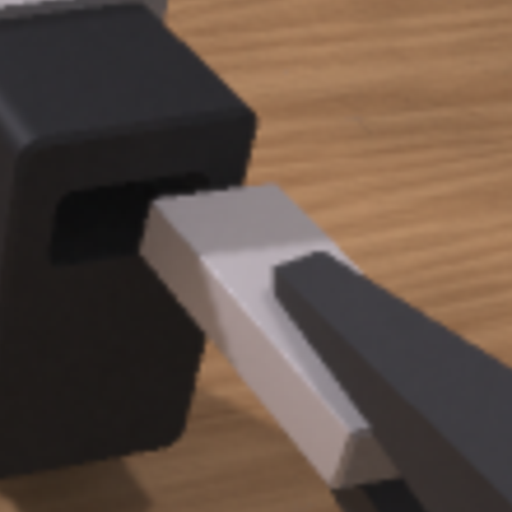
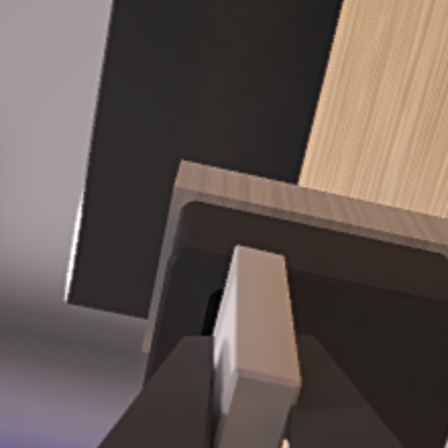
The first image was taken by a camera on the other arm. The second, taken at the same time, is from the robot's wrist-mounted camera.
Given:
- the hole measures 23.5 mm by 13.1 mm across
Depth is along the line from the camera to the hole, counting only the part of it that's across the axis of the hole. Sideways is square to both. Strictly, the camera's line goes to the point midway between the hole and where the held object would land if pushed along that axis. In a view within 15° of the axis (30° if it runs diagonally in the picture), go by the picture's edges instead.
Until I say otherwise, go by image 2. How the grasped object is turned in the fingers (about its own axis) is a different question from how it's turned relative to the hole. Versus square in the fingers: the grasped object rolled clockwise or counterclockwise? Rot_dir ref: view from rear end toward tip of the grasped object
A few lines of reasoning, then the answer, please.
Across its tip, its midline runs from x=227, y=292 to x=268, y=302
Square in the fingers, that would run from x=226, y=297 to x=268, y=297
So it's rolled about 14° clockwise
So: clockwise

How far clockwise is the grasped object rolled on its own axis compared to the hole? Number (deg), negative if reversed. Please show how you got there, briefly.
Across its tip, its midline runs from x=227, y=292 to x=268, y=302
Matched to the hole, that would run from x=227, y=293 to x=268, y=301
So it's rolled about 1° clockwise
So: +1

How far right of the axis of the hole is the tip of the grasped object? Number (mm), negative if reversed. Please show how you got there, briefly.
Tip at x=247, y=297, hole at x=231, y=348
Gap along the axis ≈ 1.2 mm
Pushed straight in, it lands at x=247, y=295
Its miss has a component of 15.6 px right
Scale that way ≈ 5.18 px/mm
Offset = 15.6 / 5.18 = 3.0 mm
So: +3.0

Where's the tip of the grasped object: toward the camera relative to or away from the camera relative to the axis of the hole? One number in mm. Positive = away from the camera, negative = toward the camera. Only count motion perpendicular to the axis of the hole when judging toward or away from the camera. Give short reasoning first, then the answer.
Image 2: tip at x=247, y=297, hole at x=231, y=348
Image 1: tip at x=206, y=216, hole at x=128, y=220
Let g be the gap along the axis, d the offset away from image 2's camera, and s the offset to the right in image 2
s ≈ 3.0 mm
In image 2 it looks -9.8 mm out along the axis: 0.42 g + 0.91 d - 0.02 s = -9.8
In image 1 it looks 6.5 mm out along the axis: 0.7 g - 0.33 d + 0.64 s = 6.5
Solving: g = 1.2 mm, d = -11.3 mm
So: -11.3

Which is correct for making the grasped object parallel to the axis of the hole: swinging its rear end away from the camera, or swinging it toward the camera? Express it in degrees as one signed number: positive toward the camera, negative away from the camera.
0

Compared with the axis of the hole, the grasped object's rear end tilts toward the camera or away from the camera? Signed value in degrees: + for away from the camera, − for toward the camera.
0
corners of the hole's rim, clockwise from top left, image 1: x=58, y=193, x=211, y=169, x=194, y=245, x=46, y=269
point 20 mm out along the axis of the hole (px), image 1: x=194, y=300
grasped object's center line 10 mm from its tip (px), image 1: x=240, y=254
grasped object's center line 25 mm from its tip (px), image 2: x=248, y=353
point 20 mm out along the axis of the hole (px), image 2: x=230, y=396
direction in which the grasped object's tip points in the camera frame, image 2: [-0.02, -0.37, 0.93]
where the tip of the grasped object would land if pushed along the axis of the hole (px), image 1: x=202, y=211
